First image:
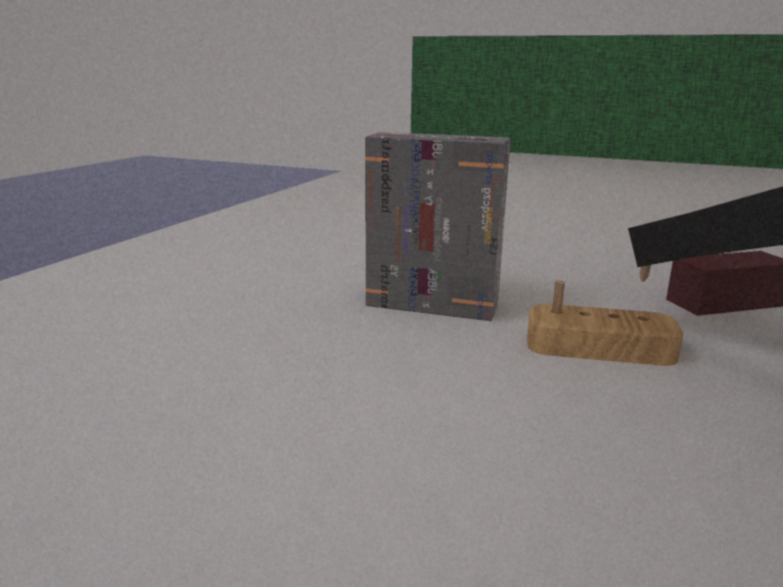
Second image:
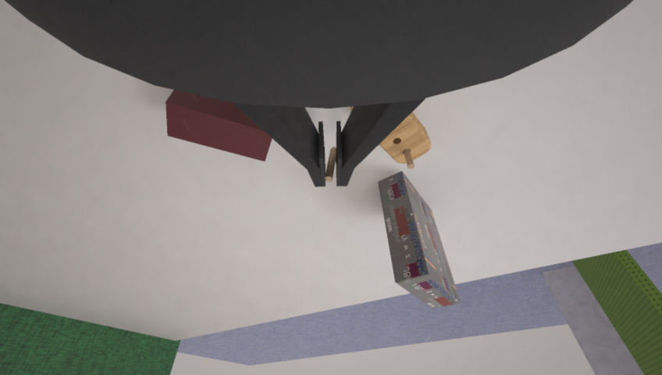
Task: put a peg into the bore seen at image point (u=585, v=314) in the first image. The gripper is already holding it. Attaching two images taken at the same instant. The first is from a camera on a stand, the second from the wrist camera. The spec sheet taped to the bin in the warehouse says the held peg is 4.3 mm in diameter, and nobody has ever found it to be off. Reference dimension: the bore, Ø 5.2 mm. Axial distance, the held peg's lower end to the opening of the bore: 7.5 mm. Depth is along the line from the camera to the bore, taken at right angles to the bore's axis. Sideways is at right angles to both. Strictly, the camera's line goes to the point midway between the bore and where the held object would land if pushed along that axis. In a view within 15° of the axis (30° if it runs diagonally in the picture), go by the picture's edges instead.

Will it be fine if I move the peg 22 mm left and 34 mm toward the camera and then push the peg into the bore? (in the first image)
No. Tilt the peg's rear end 4 degrees left and 7 degrees toward the camera, pivoting on its tip. Then make that move, and slide it straight in.

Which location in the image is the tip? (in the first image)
(642, 281)

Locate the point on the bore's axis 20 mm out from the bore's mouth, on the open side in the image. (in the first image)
(590, 270)

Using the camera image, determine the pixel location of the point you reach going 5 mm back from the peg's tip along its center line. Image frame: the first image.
(644, 271)

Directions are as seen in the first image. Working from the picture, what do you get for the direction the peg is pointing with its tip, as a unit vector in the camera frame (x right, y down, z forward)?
[-0.12, 0.96, 0.25]

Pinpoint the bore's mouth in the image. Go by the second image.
(397, 141)

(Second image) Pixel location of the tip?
(334, 147)

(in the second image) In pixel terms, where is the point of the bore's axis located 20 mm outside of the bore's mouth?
(402, 162)

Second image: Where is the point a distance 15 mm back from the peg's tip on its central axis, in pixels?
(331, 164)

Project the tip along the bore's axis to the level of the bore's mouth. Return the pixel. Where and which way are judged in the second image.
(333, 139)

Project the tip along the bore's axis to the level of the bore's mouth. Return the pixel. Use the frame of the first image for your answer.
(640, 296)

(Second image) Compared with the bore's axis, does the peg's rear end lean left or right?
Left

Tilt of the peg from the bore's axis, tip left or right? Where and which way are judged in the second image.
Right
